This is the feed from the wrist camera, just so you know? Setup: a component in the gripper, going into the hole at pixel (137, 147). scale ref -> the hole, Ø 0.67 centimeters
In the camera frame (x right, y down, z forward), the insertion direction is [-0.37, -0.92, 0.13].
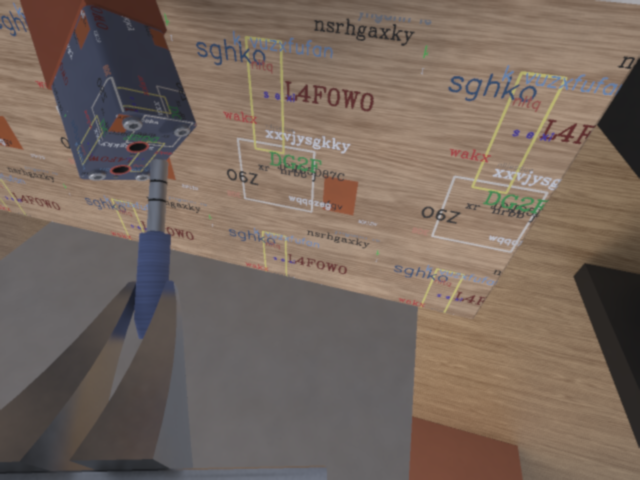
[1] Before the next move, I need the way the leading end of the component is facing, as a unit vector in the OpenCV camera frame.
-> [-0.01, -0.99, 0.14]
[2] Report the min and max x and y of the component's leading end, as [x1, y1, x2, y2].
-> [153, 157, 165, 161]
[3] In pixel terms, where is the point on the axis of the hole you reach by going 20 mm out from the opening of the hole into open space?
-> (153, 191)
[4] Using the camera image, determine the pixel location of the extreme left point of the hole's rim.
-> (128, 148)
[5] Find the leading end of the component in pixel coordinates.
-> (159, 159)
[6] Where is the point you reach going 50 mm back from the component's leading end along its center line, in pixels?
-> (152, 286)
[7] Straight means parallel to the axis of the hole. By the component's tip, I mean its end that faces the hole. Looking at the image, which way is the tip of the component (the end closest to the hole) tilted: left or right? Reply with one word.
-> right
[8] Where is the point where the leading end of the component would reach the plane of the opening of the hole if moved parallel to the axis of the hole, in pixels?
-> (152, 139)
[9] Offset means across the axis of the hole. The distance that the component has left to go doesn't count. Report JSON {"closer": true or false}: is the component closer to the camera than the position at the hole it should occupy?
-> {"closer": true}
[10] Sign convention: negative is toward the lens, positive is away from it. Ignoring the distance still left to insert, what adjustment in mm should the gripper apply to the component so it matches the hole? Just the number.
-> 3.5
